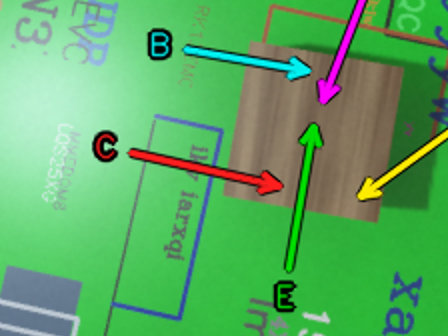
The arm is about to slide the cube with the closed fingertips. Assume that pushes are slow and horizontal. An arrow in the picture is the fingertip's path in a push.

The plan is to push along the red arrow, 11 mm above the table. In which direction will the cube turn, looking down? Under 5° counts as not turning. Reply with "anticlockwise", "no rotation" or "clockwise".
anticlockwise

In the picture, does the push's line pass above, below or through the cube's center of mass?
Below it

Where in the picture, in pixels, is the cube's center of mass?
(312, 128)
